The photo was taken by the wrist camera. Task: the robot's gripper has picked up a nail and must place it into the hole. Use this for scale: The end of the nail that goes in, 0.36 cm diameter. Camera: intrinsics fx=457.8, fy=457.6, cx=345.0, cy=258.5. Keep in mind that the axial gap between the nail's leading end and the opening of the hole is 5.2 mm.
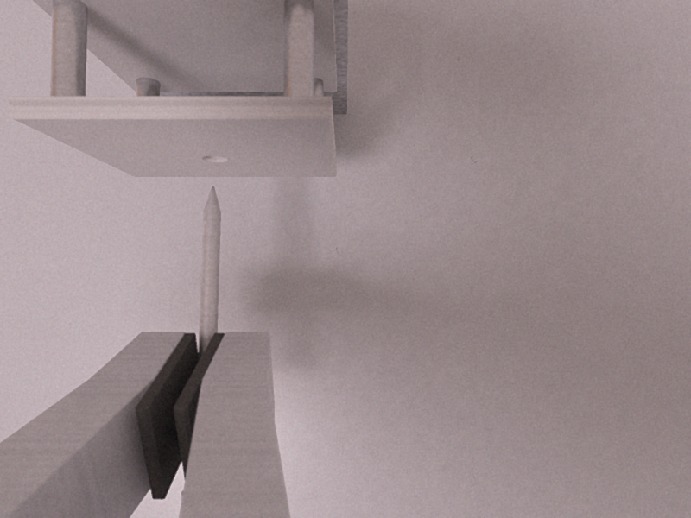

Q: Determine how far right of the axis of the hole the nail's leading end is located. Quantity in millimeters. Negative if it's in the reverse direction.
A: -0.3
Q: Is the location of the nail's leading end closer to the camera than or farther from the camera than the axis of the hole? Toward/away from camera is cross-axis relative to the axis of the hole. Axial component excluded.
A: Farther
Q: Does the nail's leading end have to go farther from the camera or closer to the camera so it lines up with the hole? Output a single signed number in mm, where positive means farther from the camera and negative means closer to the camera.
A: -2.3
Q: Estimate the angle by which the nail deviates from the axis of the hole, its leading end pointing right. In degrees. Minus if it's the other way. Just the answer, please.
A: 1
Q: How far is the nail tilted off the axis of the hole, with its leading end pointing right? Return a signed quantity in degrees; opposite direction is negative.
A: 1
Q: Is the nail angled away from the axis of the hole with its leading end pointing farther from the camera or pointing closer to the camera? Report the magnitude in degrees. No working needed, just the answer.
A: Farther, 5°
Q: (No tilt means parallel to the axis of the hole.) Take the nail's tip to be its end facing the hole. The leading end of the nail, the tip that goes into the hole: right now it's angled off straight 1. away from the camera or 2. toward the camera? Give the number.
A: 1
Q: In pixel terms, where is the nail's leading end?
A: [213, 186]
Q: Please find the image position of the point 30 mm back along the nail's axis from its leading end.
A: [208, 333]
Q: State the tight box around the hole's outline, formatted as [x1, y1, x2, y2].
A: [204, 156, 225, 161]
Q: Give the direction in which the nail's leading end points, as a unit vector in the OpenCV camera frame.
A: [0.00, -0.99, 0.12]
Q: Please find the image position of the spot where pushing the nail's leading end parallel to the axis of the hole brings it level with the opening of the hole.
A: [213, 161]
